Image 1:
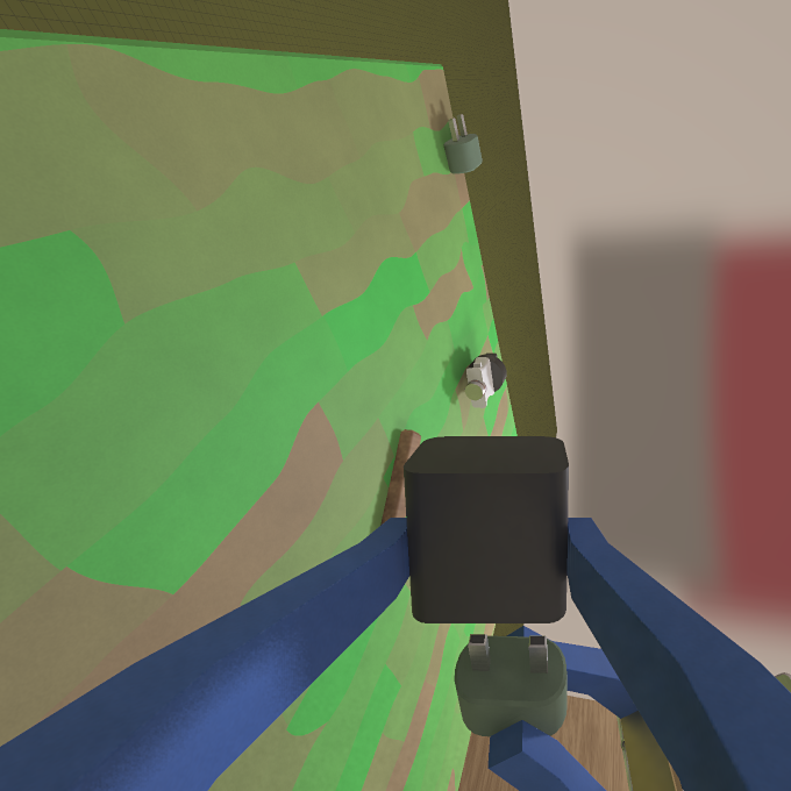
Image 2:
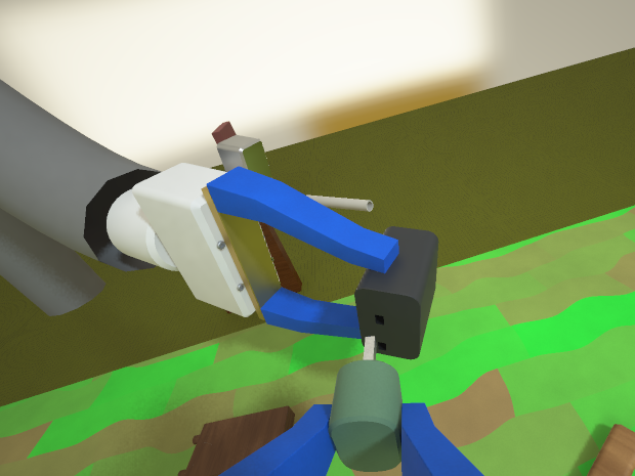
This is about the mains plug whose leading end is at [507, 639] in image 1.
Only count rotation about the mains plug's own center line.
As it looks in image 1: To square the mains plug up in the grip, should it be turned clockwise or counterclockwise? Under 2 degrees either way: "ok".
counterclockwise

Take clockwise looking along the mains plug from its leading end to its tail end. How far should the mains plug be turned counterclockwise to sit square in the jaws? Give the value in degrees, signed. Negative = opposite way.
+4

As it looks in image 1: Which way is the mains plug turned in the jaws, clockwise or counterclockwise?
clockwise

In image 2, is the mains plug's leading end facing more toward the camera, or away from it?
away
